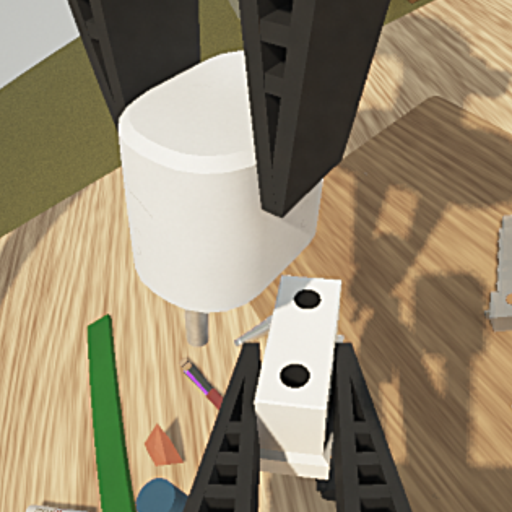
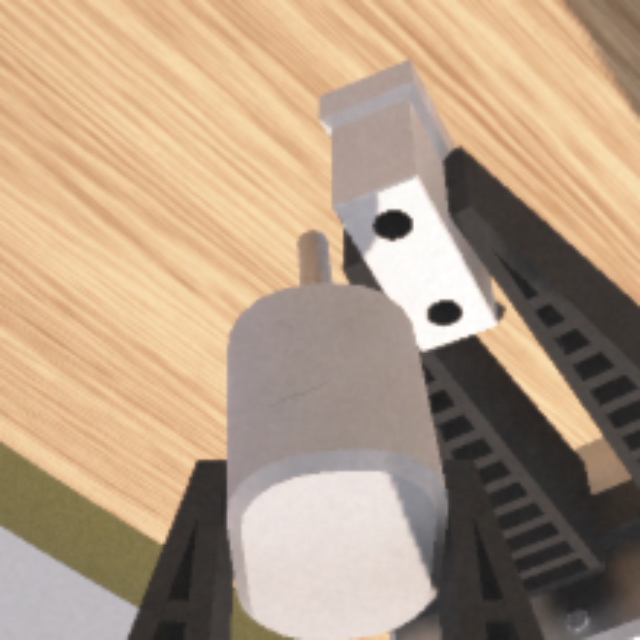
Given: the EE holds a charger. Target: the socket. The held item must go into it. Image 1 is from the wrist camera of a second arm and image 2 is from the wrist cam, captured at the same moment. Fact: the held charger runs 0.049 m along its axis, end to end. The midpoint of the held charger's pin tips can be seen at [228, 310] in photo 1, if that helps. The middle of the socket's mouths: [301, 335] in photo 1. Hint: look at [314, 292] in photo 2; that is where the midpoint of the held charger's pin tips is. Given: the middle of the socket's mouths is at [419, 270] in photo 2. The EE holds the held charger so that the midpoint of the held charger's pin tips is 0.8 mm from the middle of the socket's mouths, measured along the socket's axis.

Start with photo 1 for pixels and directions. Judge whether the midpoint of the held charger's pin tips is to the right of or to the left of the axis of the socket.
Left
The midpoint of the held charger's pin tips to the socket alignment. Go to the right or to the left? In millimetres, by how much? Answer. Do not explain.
Right, 14.1 mm
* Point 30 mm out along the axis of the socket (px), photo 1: [301, 221]
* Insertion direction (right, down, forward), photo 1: [0.00, 0.79, 0.62]
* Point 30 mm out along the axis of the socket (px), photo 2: [434, 429]
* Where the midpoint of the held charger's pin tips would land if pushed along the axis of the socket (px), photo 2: [314, 288]
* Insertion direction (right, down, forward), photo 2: [-0.01, -0.59, 0.80]
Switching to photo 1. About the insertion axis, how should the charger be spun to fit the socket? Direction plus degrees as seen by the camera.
CCW 25°
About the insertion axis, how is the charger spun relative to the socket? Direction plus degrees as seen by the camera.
CW 25°
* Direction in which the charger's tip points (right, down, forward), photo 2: [-0.08, -0.55, 0.83]
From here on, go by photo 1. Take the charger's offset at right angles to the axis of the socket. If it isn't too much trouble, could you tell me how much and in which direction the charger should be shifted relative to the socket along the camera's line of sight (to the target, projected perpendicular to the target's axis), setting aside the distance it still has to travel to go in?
7.0 mm toward the camera
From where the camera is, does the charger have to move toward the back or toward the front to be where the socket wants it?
front
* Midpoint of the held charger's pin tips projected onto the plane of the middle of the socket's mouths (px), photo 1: [228, 313]
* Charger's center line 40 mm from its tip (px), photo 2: [333, 504]
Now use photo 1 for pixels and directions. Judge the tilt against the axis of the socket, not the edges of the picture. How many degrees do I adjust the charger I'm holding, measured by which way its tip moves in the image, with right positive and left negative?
5°
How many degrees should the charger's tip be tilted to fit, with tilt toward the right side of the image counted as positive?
5°
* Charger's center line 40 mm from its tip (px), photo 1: [230, 145]
